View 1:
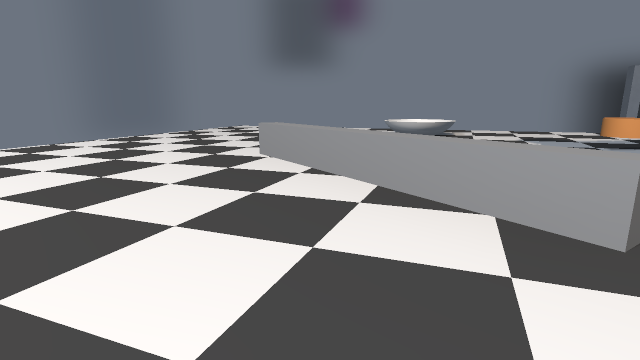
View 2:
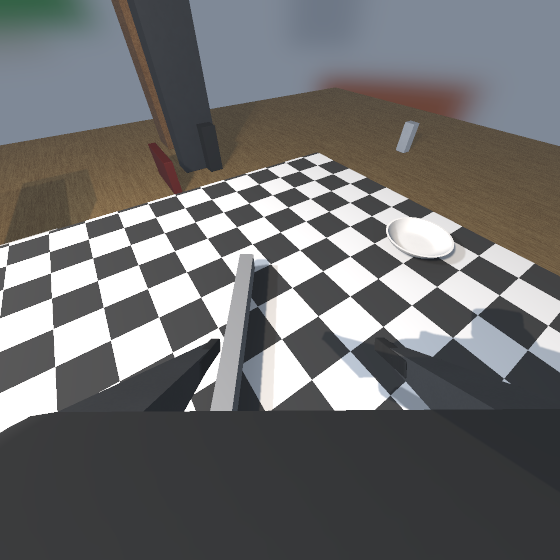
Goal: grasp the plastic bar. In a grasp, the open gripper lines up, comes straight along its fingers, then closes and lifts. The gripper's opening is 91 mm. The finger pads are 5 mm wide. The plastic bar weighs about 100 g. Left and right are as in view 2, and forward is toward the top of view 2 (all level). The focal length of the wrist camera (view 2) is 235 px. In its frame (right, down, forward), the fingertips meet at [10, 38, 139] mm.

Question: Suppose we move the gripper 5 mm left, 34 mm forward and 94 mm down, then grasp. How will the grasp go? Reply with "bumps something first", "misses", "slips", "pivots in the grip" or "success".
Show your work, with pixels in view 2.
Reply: Open fingertips: [239, 354] and [331, 354]
Their height above the table: 13 mm
Way in: a finger hits the plastic bar at [229, 368].
Answer: bumps something first
